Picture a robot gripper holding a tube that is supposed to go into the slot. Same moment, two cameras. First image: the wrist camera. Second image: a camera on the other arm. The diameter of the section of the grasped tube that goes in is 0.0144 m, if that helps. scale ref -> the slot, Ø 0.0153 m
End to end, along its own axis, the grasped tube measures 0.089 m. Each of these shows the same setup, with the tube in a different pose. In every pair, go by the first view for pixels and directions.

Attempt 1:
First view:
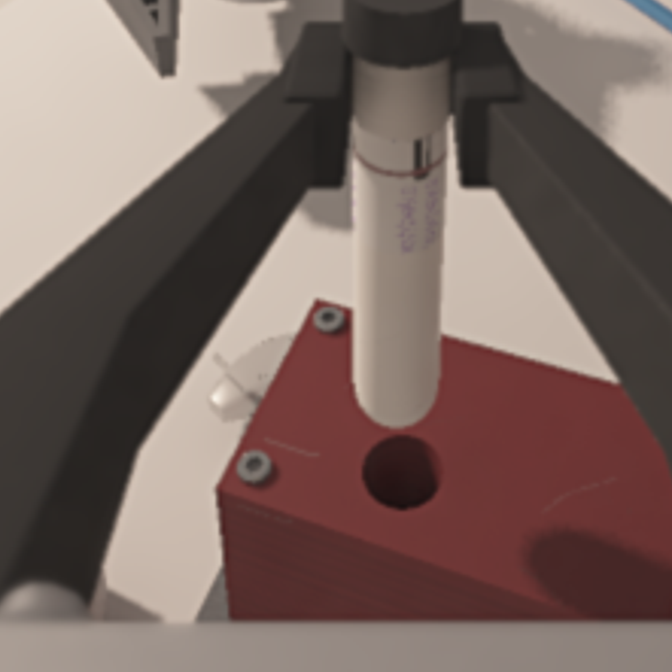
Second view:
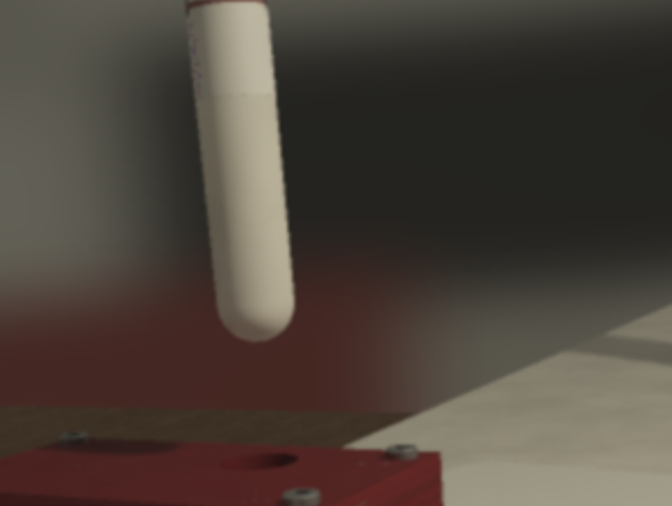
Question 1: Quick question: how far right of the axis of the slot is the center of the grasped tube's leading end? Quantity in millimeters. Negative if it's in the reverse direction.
-1

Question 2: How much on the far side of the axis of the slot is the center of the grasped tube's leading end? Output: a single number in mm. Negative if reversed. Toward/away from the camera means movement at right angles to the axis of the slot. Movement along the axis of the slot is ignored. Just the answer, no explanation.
-4

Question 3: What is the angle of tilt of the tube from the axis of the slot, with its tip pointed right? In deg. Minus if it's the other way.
-1
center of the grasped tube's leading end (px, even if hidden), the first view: (396, 408)

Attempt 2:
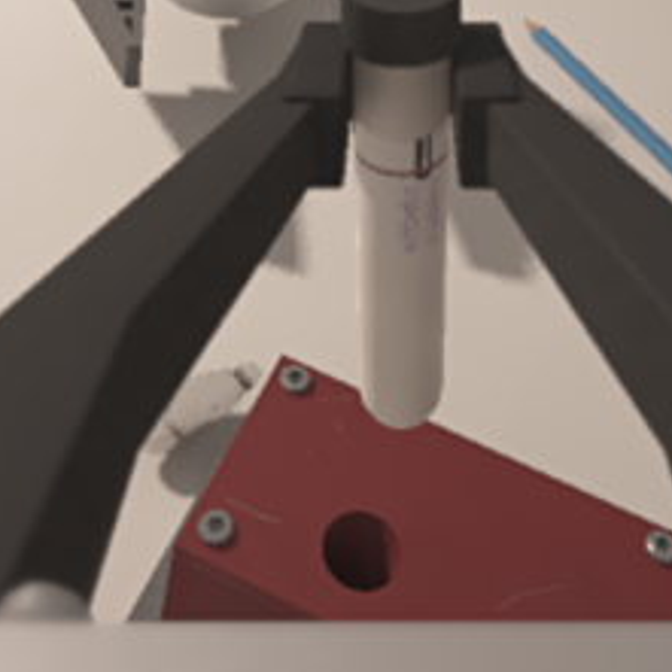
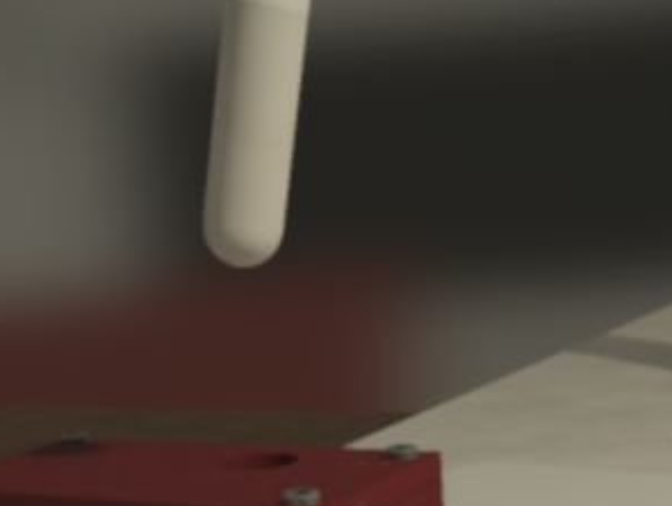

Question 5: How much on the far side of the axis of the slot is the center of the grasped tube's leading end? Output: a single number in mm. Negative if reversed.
2

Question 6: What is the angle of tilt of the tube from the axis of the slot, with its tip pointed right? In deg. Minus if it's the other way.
11
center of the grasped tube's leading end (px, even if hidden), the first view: (401, 409)

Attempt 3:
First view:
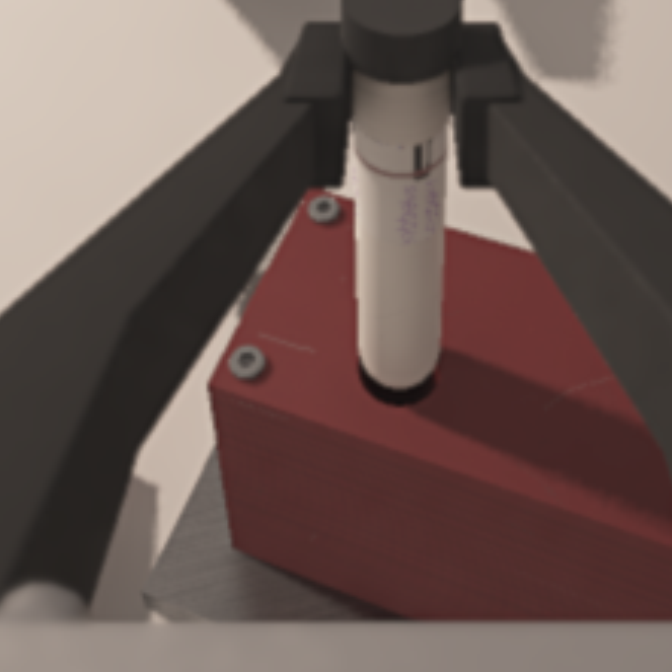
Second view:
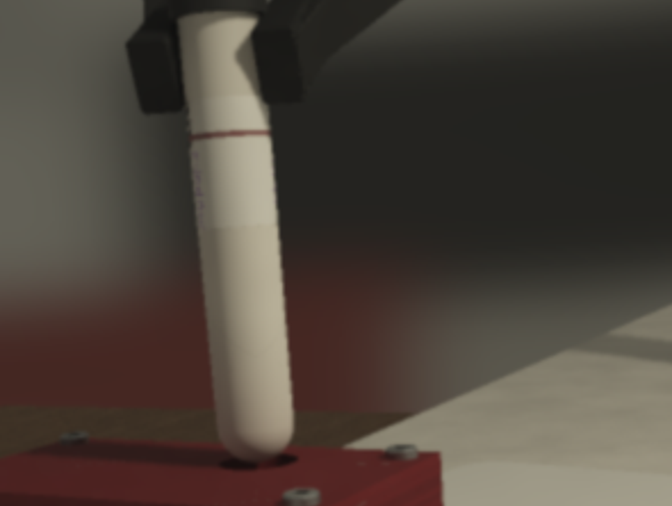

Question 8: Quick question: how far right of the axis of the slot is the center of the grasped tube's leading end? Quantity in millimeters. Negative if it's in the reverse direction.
0

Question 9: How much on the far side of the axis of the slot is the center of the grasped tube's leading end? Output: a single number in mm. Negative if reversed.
0

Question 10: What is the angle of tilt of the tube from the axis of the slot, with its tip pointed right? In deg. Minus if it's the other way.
0
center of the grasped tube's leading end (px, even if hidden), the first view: (399, 366)

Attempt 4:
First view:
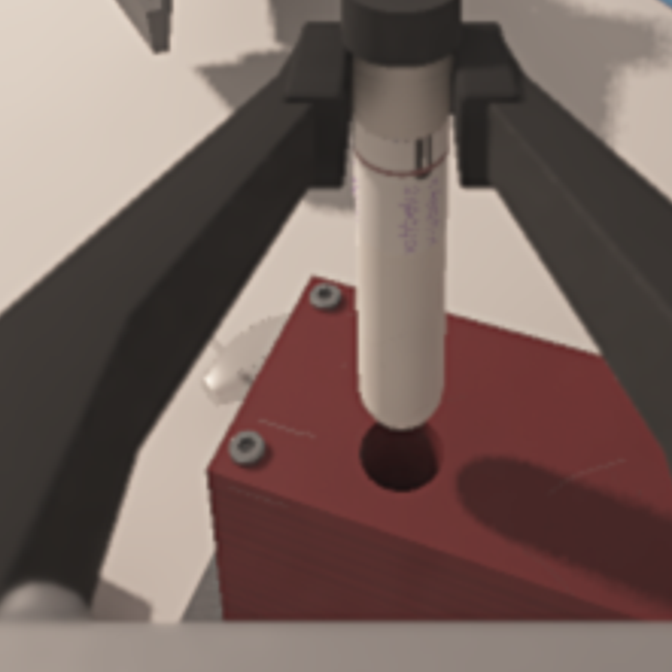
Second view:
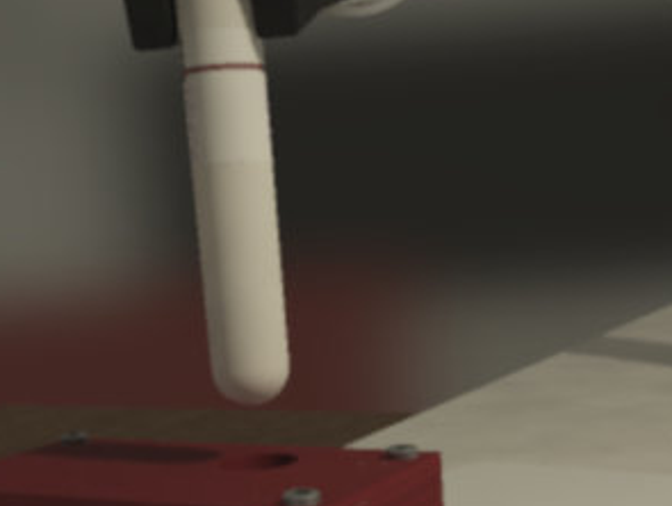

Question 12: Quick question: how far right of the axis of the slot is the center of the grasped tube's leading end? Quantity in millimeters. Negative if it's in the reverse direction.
0

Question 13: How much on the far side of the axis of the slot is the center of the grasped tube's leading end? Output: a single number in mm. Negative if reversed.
0

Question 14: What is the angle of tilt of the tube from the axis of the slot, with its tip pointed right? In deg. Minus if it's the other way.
0
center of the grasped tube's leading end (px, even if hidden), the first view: (401, 409)

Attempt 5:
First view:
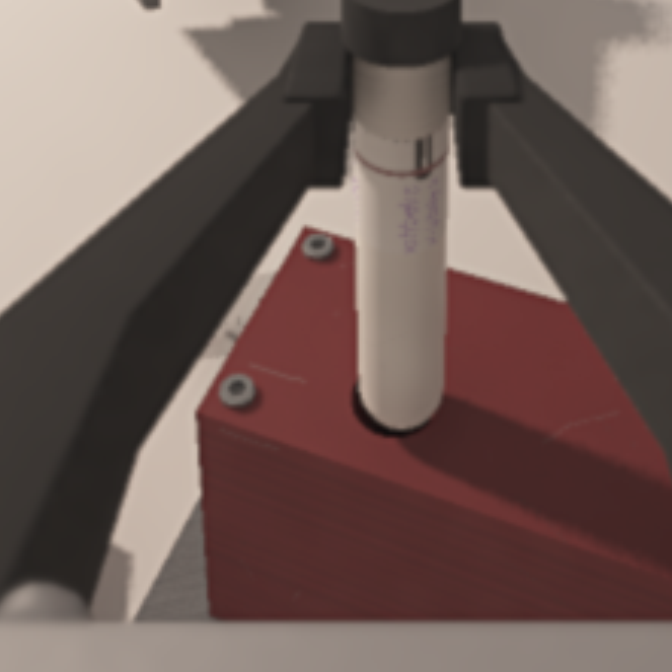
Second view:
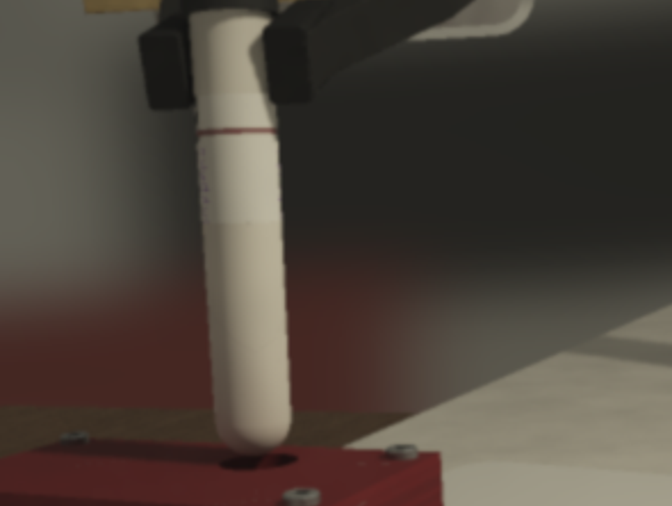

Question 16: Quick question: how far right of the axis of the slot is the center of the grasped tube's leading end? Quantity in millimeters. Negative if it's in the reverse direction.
1

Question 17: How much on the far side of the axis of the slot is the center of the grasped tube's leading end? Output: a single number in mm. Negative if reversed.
-3

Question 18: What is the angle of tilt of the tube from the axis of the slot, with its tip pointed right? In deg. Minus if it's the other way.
2
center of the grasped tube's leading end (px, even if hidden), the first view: (401, 409)
